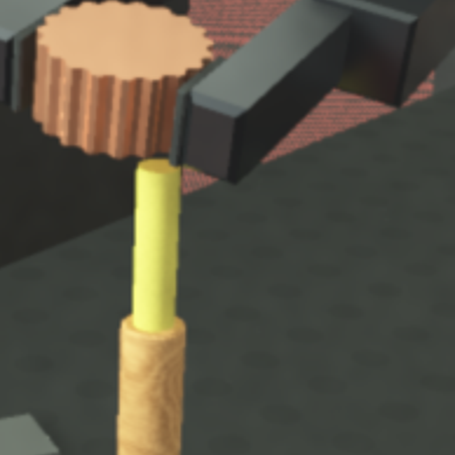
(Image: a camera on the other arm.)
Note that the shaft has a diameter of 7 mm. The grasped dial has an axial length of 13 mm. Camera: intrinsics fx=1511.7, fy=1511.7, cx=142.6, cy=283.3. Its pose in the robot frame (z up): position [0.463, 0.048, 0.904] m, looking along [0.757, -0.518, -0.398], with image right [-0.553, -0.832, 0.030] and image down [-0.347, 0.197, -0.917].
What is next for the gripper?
Swing the grasped dial's back end 3.5° left and 11.6° to the far side, pivoting on its lower end. Shift the grasped dial 6.8 mm right and 3.6 mm to the near side. Then slide it straight on.
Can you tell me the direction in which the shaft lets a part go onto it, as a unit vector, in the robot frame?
[0.00, 0.00, -1.00]
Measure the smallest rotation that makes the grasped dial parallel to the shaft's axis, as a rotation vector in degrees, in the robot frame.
[4, 12, 0]
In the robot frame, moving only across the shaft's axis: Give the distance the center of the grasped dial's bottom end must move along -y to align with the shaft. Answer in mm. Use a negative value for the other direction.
3.6
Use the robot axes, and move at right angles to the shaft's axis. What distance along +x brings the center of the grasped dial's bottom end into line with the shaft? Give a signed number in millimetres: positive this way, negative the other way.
-6.8
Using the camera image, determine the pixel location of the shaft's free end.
[159, 166]
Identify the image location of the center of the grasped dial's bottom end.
[118, 114]
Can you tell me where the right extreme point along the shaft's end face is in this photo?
[180, 166]
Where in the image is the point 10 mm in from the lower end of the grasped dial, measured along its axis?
[123, 58]
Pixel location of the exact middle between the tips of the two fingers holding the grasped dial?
[94, 102]
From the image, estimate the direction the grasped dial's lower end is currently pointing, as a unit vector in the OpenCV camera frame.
[-0.09, 0.81, 0.57]
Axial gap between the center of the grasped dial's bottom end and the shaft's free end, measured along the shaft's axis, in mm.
7.4 mm
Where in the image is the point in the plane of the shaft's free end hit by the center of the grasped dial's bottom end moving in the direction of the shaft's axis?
[117, 157]
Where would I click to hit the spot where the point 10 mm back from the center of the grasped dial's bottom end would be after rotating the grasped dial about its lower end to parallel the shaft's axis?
[120, 54]
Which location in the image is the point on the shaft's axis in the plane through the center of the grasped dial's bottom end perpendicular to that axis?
[160, 122]
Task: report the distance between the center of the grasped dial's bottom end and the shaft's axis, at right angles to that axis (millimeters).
7.7 mm
